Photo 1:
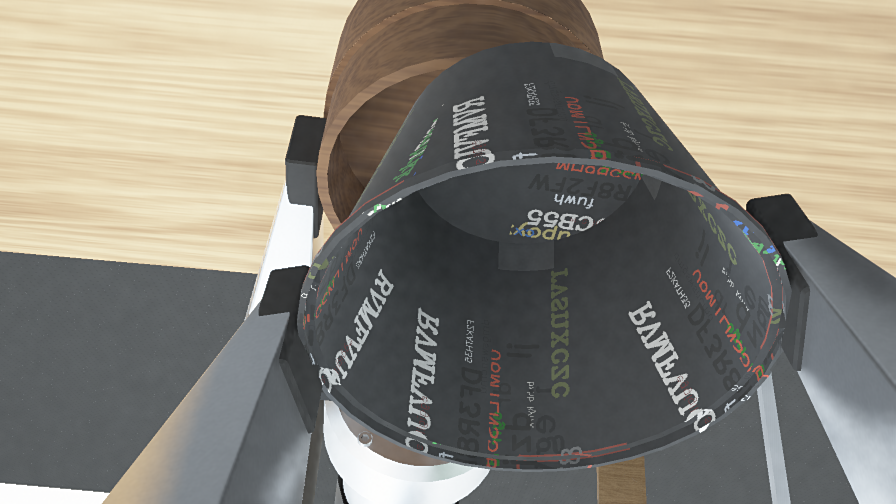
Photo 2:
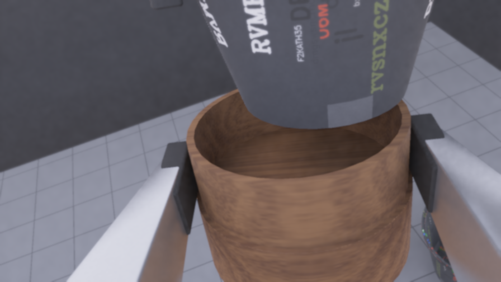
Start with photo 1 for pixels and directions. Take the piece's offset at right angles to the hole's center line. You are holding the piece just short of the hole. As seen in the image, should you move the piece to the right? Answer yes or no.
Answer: No
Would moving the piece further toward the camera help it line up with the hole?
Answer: No
